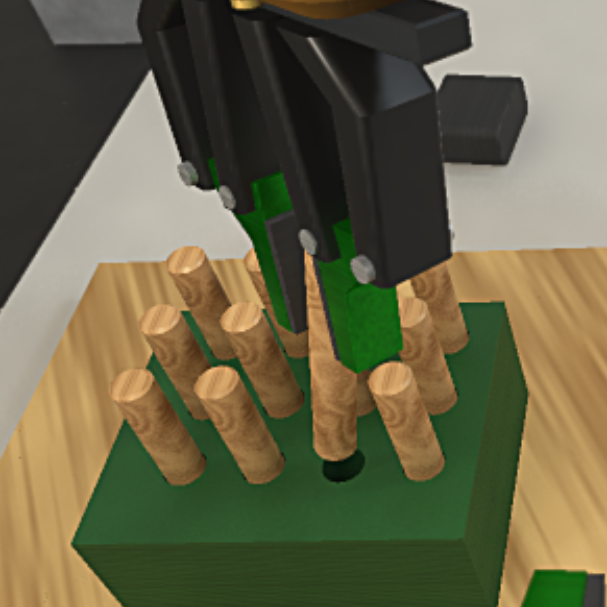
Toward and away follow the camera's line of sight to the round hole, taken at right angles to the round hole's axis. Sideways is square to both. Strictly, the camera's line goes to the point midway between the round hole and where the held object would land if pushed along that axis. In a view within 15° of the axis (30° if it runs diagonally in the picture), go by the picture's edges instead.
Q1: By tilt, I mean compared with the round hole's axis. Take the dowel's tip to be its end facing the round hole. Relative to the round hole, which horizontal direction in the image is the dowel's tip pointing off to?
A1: Left
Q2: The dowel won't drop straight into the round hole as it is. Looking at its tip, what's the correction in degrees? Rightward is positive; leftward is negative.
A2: +14°
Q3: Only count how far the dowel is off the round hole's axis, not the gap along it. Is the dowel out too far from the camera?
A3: No
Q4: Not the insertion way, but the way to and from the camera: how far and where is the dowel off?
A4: 1.5 mm too close to the camera
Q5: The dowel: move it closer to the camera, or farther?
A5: Farther
